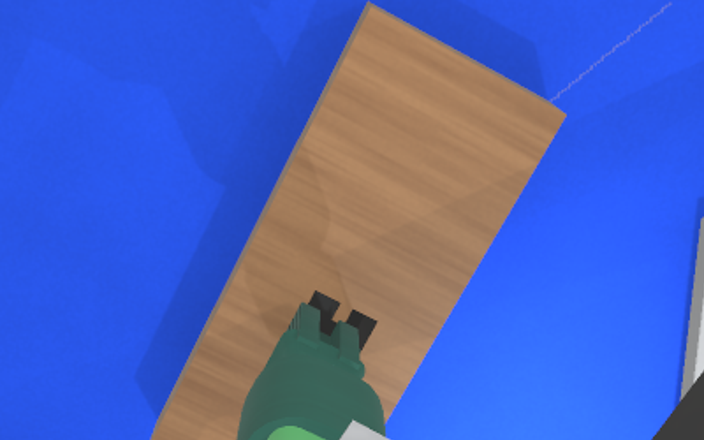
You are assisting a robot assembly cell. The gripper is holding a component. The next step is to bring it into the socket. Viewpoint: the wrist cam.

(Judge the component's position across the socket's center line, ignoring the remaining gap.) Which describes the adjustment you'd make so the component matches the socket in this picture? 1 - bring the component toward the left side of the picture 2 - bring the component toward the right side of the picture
2
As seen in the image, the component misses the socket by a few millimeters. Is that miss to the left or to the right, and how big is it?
To the left, 2 mm
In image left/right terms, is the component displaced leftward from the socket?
Yes
